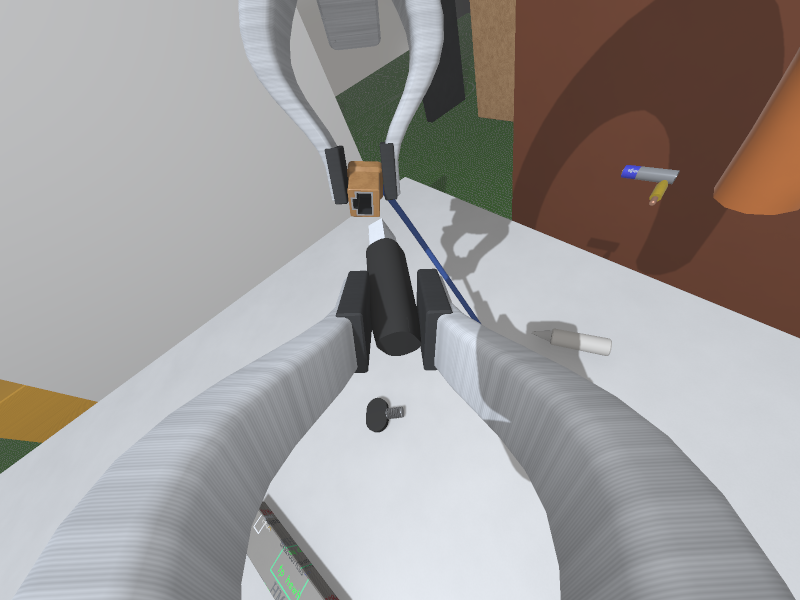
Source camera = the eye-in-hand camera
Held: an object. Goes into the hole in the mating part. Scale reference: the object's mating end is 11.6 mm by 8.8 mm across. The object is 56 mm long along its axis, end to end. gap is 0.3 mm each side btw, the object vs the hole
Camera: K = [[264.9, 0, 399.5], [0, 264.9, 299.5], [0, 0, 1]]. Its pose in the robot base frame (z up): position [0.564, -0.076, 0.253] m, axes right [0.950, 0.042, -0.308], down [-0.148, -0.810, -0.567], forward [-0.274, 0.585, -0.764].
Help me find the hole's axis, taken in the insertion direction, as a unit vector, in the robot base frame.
[-0.07, 1.00, 0.04]
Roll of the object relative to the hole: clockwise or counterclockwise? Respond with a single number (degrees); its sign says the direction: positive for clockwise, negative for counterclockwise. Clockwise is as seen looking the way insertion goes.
-32
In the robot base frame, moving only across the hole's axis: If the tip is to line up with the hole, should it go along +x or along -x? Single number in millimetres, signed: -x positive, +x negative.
10.7
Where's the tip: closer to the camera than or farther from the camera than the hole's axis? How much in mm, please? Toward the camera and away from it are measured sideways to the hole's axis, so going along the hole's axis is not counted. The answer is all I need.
closer, 6.6 mm
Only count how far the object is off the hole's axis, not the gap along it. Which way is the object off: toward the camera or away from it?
Toward the camera, 6.6 mm.
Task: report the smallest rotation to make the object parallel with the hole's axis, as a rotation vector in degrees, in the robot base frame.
[3, 0, -6]
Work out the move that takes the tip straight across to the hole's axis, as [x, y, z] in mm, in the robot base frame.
[-10.7, -0.7, -2.4]
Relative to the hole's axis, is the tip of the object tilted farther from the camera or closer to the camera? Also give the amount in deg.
farther, 5°
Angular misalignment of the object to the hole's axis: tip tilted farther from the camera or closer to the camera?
farther
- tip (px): (382,231)
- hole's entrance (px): (364,204)
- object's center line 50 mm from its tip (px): (396,326)
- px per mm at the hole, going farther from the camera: 1.7
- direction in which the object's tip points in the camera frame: [-0.13, -0.77, 0.63]
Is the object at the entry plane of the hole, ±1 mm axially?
no
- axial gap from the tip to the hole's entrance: 27.5 mm
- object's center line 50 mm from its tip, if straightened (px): (382,334)
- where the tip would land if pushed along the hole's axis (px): (382,193)
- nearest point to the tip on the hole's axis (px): (362,241)
